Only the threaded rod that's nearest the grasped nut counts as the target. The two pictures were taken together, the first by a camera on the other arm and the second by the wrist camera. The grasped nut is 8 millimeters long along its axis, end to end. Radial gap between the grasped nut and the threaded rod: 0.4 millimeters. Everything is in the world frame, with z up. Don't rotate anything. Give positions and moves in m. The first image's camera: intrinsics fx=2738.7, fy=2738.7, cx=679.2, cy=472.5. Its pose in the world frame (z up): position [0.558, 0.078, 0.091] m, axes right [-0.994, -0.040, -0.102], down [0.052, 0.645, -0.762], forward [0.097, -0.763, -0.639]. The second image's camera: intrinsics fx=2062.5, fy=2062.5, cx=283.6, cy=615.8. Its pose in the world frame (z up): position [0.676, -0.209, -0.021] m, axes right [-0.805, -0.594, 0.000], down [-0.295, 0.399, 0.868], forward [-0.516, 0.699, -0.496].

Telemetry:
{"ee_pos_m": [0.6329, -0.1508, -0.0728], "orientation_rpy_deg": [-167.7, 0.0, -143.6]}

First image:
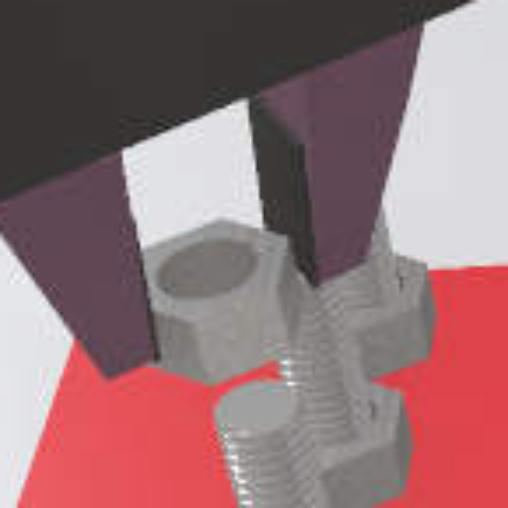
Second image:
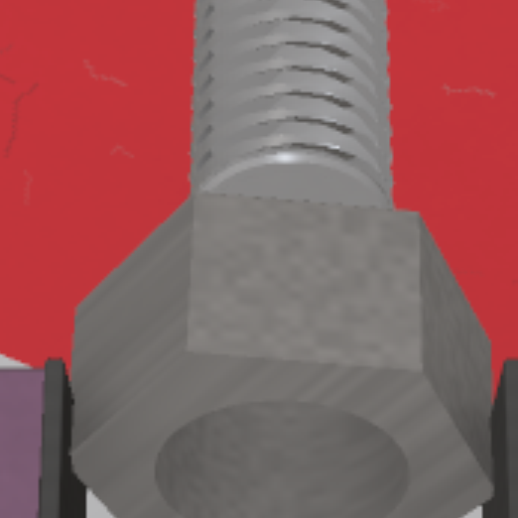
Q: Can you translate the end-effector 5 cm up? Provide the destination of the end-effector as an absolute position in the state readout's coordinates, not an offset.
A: [0.6329, -0.1508, -0.0228]
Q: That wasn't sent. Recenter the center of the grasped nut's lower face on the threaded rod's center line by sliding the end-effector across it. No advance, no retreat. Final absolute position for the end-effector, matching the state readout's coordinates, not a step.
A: [0.6308, -0.1484, -0.0728]
